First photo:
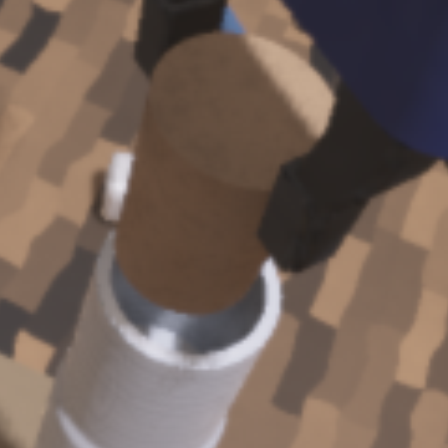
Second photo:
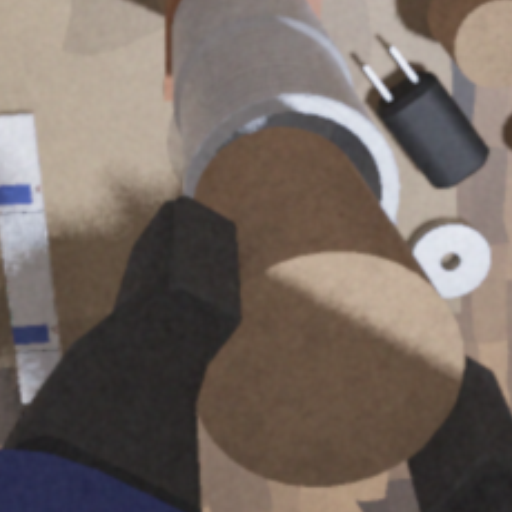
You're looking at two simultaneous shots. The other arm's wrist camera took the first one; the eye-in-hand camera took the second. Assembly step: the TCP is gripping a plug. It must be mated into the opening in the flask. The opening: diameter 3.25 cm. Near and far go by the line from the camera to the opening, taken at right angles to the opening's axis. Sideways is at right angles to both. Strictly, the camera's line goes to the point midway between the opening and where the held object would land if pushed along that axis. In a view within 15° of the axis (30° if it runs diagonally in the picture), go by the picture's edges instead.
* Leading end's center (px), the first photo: (186, 250)
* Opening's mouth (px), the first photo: (189, 283)
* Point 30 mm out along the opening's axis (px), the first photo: (225, 194)
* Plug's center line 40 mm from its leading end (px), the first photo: (238, 125)
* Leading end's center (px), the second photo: (278, 207)
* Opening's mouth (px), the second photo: (291, 197)
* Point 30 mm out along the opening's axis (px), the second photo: (318, 286)
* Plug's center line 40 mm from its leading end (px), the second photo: (321, 349)
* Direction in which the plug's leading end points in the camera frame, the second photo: [-0.06, -0.29, 0.96]
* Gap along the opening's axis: 7.1 mm
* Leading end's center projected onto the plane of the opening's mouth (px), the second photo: (273, 189)
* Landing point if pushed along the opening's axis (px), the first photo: (179, 269)
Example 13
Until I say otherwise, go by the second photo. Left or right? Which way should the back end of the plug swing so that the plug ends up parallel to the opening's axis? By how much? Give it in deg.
Left, 1.1°
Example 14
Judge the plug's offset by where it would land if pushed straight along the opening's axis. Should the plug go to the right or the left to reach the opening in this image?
The right
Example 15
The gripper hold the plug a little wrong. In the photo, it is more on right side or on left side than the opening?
Left side
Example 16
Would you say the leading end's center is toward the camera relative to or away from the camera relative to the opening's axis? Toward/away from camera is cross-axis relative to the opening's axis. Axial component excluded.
Toward
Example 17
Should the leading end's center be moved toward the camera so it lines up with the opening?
No
